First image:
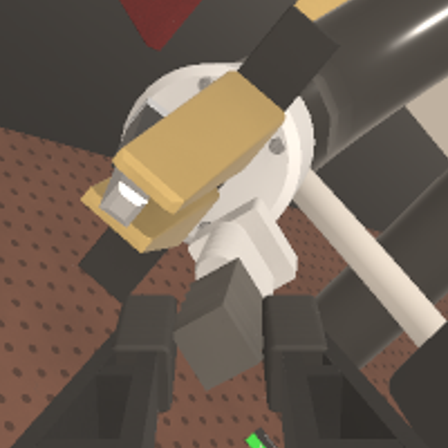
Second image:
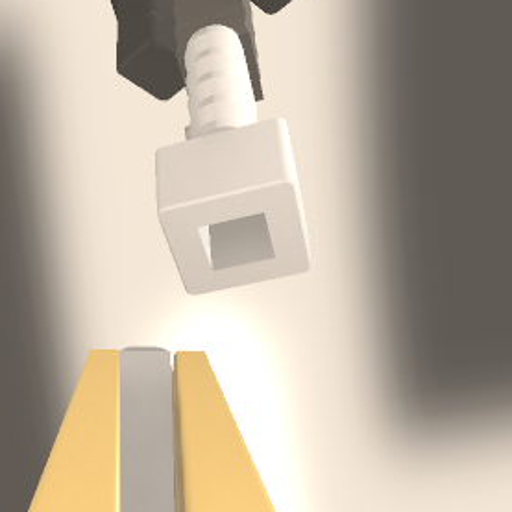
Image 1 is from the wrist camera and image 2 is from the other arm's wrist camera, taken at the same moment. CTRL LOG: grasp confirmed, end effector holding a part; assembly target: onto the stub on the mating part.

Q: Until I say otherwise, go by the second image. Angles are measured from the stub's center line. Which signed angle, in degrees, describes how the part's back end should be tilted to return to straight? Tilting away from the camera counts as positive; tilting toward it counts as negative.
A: -9°

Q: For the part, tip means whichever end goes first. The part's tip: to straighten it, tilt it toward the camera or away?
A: Away, by 9°.

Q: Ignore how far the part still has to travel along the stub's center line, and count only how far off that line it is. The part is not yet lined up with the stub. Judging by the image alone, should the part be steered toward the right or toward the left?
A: Toward the left

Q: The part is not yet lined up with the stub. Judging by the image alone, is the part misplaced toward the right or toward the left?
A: Toward the right

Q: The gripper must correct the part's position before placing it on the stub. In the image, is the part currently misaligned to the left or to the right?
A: To the right

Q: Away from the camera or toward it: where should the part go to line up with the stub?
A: Away from it
